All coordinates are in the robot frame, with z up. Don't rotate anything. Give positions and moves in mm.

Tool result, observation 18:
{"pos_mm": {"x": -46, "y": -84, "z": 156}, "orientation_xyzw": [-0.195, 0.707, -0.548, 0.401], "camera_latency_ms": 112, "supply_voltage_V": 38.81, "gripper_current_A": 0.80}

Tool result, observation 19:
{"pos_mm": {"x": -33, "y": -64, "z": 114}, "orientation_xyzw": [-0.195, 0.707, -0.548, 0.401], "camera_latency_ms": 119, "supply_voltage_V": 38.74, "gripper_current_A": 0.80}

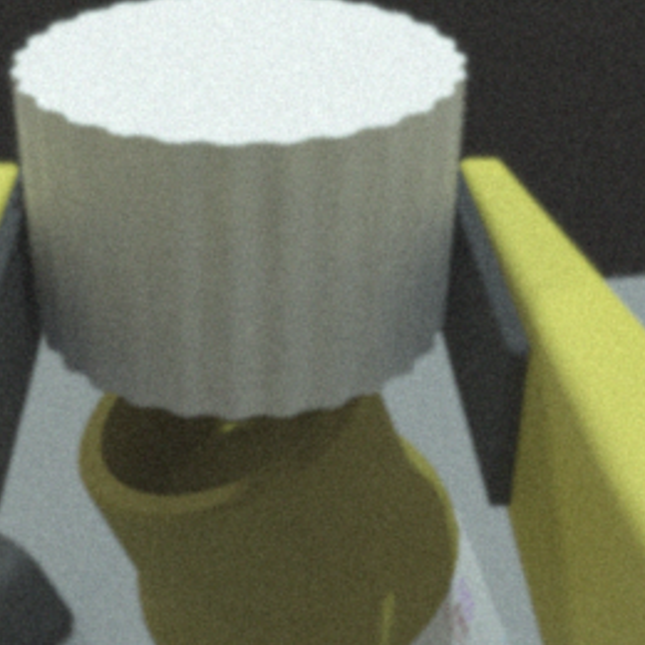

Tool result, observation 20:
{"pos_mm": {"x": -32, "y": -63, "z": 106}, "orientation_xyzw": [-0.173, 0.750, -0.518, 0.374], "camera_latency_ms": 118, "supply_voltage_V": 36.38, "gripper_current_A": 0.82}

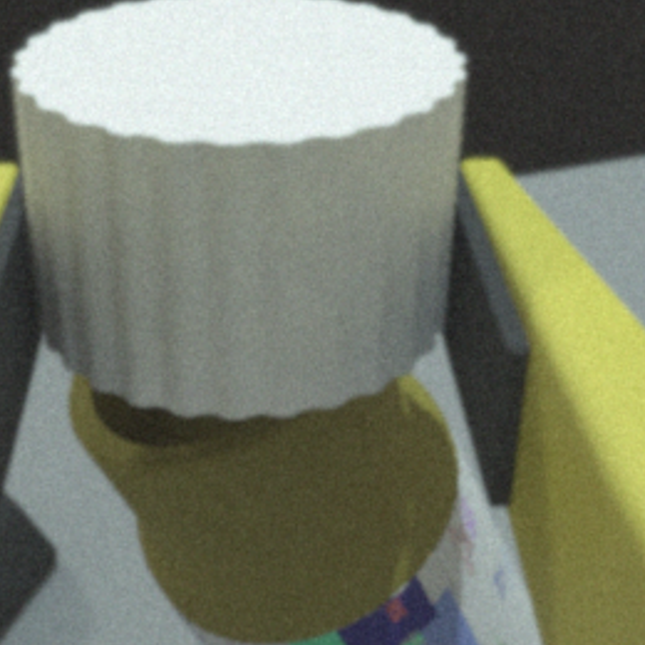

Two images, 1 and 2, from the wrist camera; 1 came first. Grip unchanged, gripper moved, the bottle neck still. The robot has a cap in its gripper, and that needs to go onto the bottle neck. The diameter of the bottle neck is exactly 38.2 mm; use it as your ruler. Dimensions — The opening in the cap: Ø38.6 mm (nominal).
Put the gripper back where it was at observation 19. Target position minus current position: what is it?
{"x": -1, "y": -1, "z": 8}
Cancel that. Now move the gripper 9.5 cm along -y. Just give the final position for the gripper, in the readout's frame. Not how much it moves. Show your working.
Now at {"x": -32, "y": -63, "z": 106}
Move by {"x": 0, "y": -95, "z": 0}
x: -32 + 0 = -32
y: -63 - 95 = -158
z: 106 + 0 = 106
Answer: {"x": -32, "y": -158, "z": 106}
